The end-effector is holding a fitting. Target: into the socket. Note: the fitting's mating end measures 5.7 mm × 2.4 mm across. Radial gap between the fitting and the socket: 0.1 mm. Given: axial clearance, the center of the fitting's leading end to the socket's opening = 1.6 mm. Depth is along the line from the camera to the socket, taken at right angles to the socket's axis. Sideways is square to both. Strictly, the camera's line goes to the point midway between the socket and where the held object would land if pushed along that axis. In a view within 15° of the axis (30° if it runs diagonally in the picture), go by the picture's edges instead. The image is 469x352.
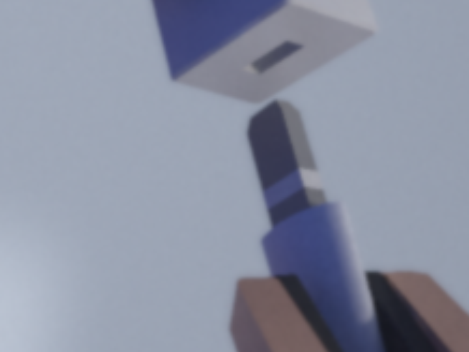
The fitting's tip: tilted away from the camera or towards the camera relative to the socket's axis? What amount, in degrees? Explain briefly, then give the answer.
Tip at (268, 109)
20 mm back along its center line: (321, 293)
If it were straight, that would be at (324, 293)
The difference has a component of 1.0 px towards the camera
At about 3.14 px/mm, that's 1.0 / 3.14 = 0.3 mm
Its tail end leans asin(0.3 / 20) = 1° that way, so its tip points away from the camera
=> 1° away
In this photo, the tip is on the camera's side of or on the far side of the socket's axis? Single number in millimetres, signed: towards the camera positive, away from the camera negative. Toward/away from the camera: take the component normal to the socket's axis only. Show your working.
Tip at (268, 109), socket at (272, 57)
Gap along the axis ≈ 1.6 mm
Pushed straight in, it lands at (264, 95)
Its miss has a component of 34.6 px away from the camera
Scale that way ≈ 4.47 px/mm
Offset = 34.6 / 4.47 = 7.7 mm
=> -7.7
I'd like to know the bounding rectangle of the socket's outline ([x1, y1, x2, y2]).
[241, 40, 304, 74]
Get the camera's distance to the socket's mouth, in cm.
11.3 cm
